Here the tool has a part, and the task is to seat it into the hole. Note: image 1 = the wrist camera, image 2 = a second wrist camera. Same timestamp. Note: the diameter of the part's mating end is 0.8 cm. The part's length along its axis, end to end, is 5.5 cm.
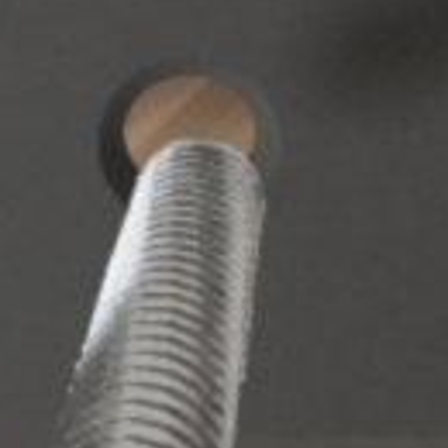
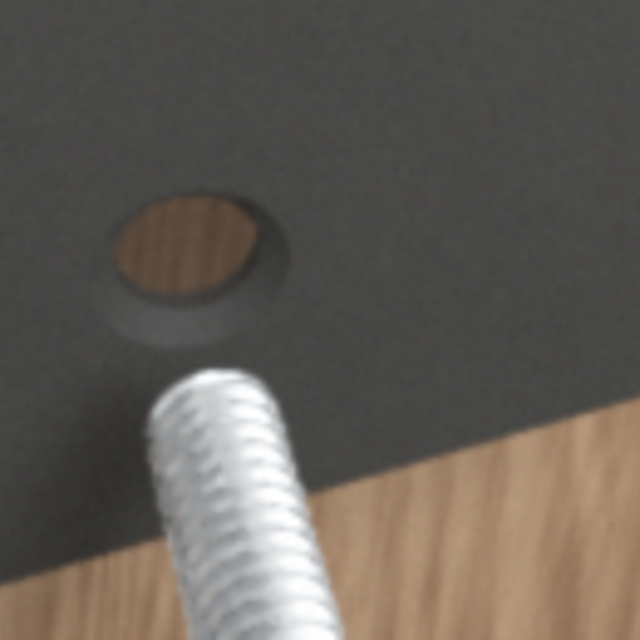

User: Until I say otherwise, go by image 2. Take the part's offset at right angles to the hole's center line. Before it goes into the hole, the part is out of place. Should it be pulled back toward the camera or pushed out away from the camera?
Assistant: Pulled back
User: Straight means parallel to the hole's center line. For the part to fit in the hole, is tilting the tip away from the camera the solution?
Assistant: No
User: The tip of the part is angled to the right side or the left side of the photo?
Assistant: It is angled to the left side.
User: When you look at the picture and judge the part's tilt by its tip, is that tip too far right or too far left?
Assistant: The tip is too far left.
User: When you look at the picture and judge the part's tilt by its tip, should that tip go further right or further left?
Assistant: The tip should go further right.
